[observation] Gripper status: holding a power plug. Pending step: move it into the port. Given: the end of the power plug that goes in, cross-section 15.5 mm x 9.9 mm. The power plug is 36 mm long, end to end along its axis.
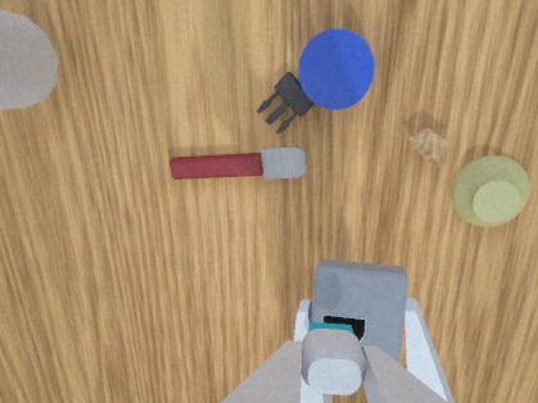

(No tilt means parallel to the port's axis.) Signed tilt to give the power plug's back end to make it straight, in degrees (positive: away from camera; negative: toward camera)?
+3°
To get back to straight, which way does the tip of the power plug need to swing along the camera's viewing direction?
Toward the camera
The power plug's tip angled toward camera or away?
away
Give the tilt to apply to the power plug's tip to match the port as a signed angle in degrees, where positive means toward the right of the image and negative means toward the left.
+8°
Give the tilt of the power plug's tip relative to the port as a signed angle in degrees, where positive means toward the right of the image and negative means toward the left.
-8°
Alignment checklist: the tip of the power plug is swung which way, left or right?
left
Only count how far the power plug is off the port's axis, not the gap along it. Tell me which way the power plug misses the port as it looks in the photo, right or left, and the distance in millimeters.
Left, 4.9 millimeters
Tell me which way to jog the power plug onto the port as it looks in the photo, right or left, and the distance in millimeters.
Right, 4.9 millimeters
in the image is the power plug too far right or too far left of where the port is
too far left
